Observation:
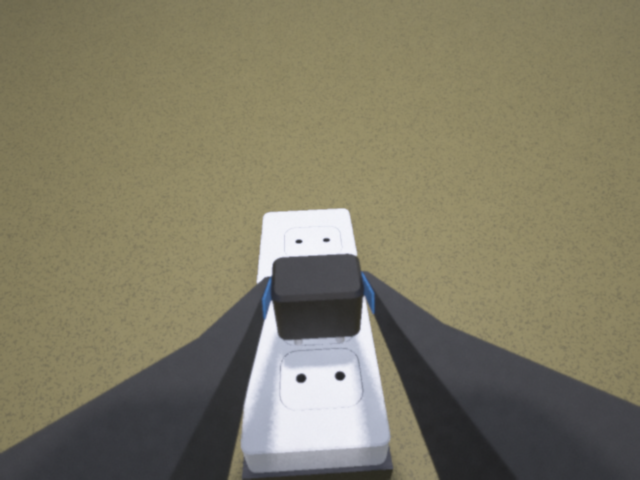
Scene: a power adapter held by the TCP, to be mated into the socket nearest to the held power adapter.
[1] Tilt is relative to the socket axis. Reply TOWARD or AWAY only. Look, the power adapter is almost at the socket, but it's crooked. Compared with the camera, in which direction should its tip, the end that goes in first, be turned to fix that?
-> TOWARD
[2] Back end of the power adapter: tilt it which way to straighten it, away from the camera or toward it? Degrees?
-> Away from the camera, 3°
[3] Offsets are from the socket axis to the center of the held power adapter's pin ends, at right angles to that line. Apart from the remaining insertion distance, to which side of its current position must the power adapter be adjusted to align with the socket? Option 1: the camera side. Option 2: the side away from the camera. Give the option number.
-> 1
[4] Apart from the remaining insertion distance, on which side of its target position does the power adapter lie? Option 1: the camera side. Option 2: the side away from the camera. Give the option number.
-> 2
